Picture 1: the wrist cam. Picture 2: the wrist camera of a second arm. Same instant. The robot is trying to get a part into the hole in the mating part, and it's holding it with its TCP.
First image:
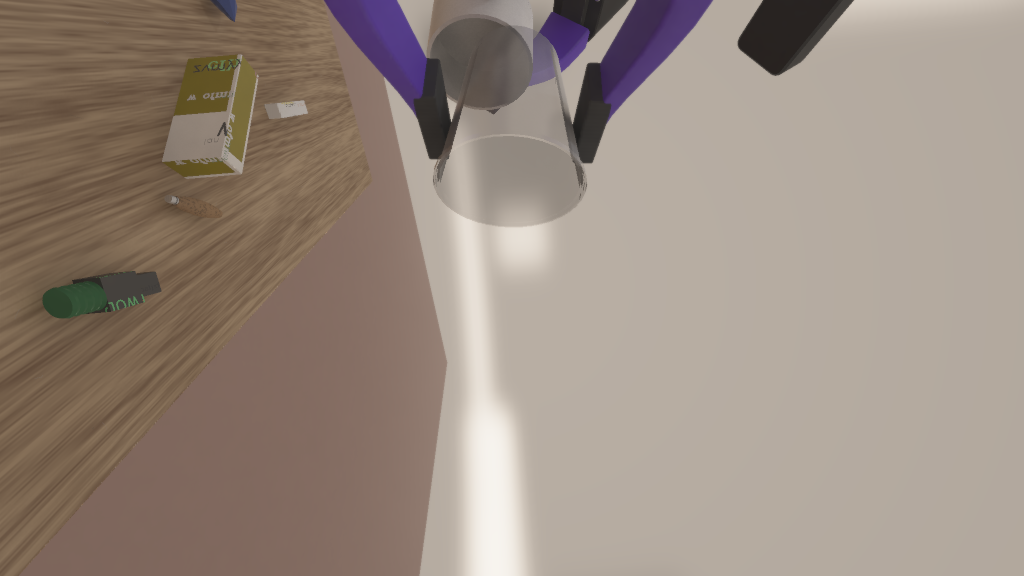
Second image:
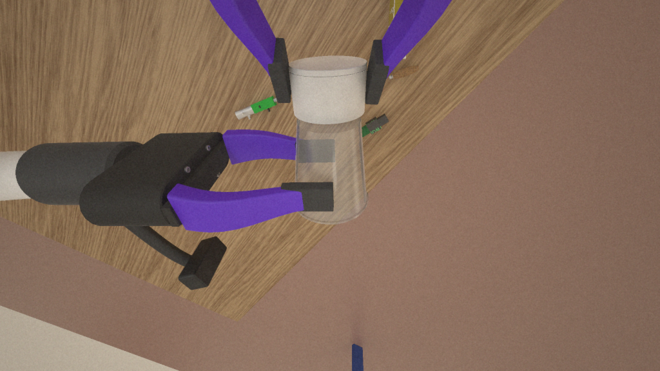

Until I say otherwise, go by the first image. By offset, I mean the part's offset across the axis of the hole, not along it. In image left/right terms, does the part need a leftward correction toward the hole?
Yes
